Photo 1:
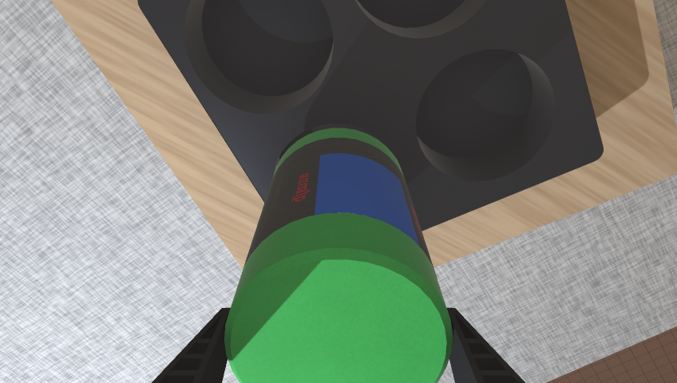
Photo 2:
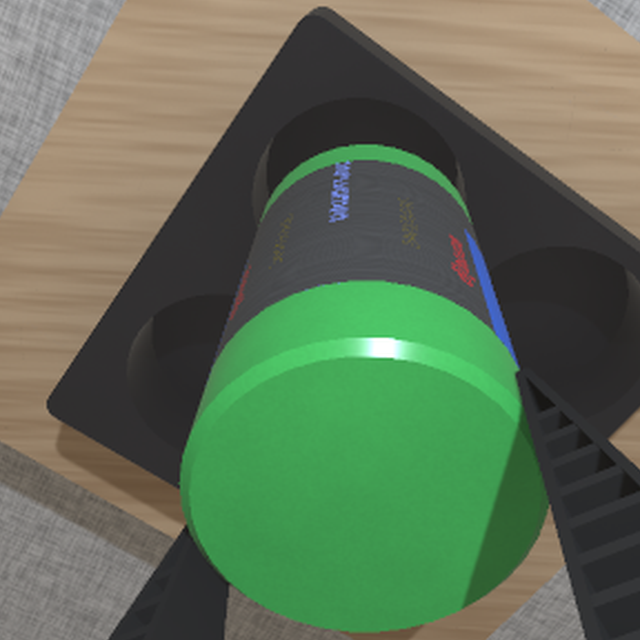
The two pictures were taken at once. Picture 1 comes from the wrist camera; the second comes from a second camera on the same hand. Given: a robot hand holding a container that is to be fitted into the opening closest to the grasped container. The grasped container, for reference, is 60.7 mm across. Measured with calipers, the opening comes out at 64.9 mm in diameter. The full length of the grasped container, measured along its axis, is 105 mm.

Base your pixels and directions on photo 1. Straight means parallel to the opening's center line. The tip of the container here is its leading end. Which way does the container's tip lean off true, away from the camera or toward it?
Away
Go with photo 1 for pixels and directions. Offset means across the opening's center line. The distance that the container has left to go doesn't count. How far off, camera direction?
6.7 mm too close to the camera.
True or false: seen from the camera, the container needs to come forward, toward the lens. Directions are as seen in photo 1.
False
